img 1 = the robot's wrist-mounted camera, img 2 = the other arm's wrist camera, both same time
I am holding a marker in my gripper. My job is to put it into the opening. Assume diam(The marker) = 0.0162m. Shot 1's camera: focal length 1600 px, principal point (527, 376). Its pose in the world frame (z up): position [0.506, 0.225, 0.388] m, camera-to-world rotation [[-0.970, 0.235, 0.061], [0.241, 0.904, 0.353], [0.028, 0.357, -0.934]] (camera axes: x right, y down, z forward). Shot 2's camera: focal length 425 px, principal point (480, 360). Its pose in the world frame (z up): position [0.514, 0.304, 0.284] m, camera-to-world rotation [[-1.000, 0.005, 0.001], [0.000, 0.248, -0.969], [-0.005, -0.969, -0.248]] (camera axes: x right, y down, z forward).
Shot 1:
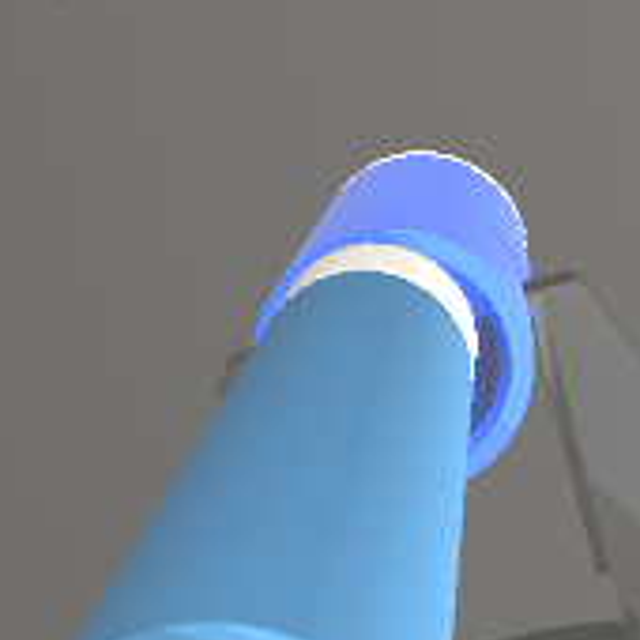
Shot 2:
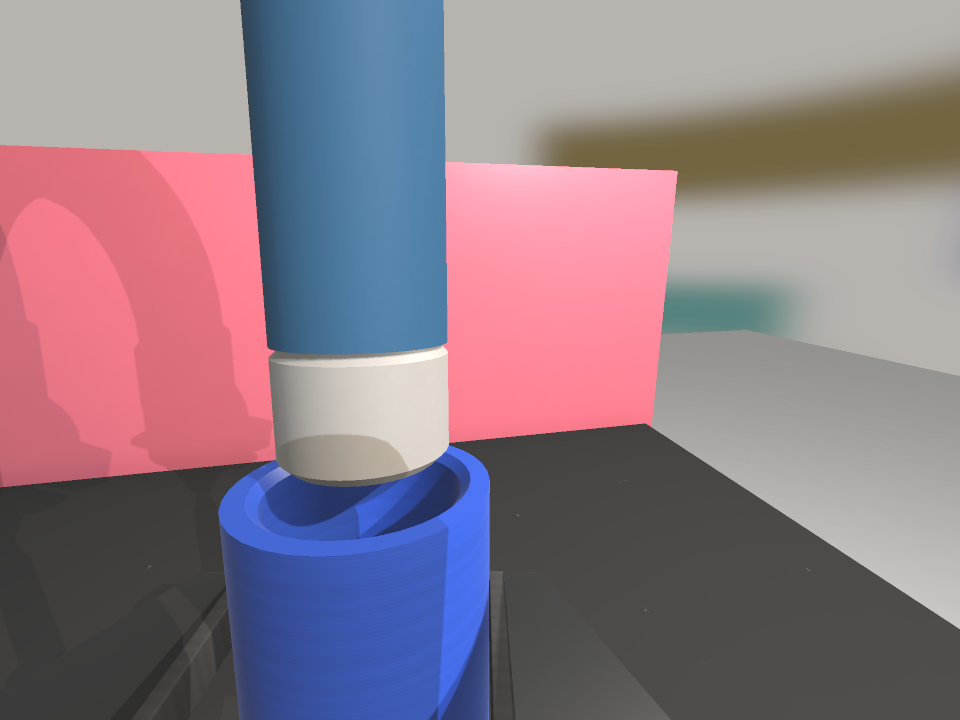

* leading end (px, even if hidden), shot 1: (377, 338)
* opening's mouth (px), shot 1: (393, 366)
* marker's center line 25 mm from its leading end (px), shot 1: (346, 431)
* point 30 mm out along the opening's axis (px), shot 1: (360, 488)
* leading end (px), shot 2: (367, 454)
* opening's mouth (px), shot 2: (364, 480)
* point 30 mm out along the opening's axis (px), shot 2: (349, 133)
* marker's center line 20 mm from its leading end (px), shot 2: (358, 246)
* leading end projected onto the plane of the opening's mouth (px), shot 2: (367, 467)
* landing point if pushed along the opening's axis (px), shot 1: (378, 334)
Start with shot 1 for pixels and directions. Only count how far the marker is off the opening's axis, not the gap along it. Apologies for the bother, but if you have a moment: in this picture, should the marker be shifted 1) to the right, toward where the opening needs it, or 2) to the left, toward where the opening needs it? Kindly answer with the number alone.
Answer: 1
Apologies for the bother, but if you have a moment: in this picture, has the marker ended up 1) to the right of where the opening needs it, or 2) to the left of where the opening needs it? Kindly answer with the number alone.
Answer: 2
